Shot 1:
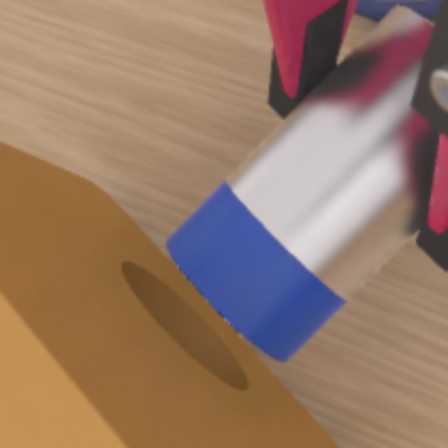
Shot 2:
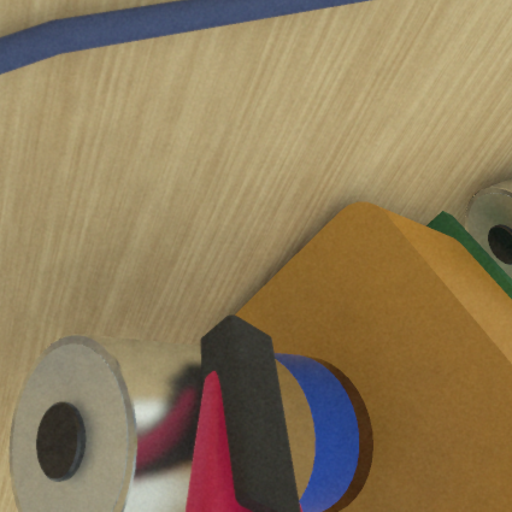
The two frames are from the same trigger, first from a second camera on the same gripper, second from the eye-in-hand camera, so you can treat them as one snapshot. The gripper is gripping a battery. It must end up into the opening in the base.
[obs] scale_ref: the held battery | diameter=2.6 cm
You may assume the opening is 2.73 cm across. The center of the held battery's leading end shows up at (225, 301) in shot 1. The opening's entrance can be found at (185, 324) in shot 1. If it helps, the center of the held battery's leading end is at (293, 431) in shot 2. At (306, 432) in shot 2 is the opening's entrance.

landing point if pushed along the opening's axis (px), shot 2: (316, 430)
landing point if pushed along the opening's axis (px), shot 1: (192, 334)
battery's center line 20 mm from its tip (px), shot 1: (317, 207)
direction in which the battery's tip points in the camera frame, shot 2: [0.70, 0.26, 0.67]
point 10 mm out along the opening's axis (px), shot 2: (273, 434)
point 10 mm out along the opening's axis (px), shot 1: (230, 278)
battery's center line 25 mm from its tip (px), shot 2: (198, 435)
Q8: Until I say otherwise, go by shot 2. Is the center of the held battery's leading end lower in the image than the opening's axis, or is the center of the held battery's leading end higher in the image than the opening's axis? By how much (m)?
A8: 0.0003 m higher
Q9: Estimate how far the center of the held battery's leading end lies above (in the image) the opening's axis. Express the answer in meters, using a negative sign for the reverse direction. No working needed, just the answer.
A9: +0.0003
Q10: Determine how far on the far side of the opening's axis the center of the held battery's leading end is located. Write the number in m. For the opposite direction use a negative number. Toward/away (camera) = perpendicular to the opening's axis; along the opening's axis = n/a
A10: -0.0023
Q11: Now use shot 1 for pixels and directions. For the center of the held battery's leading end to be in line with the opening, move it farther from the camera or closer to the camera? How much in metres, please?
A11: 0.0013 m farther
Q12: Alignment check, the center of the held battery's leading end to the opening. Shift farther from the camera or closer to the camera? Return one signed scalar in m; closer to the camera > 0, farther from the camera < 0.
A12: -0.0013
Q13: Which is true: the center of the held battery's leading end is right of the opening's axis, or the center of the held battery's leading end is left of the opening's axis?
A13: right
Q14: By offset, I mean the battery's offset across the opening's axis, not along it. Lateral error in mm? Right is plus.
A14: 1.9 mm
